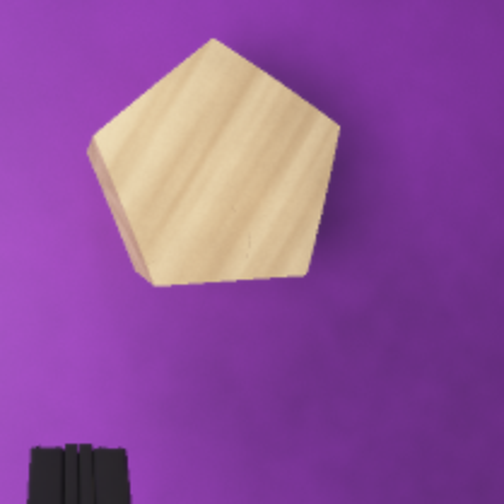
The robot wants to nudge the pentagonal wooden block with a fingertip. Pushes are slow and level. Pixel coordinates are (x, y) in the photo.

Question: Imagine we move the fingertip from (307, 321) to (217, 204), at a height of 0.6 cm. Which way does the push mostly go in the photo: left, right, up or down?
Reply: up

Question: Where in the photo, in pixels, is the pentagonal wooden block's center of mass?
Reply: (206, 175)

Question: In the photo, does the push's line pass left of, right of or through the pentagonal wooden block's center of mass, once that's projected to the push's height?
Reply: Through it

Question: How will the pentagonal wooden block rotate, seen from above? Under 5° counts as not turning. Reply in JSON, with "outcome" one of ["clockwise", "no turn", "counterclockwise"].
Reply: {"outcome": "no turn"}
